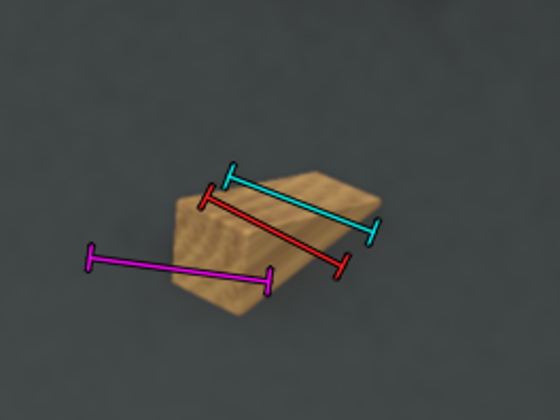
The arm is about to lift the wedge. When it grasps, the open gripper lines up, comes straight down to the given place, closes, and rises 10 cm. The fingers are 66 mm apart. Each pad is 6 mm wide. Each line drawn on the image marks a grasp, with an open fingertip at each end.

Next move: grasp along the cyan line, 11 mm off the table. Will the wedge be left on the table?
No
